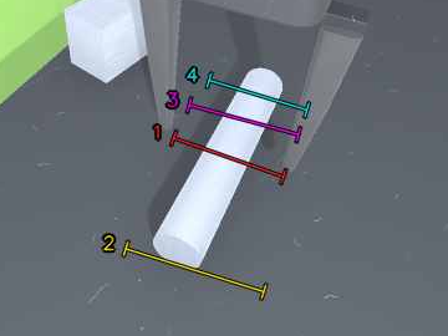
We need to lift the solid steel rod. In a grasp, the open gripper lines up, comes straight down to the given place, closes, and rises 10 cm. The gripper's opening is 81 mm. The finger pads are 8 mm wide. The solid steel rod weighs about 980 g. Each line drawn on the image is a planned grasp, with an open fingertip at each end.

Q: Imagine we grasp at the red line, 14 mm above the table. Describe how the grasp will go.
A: It's held firmly, and lifts cleanly.
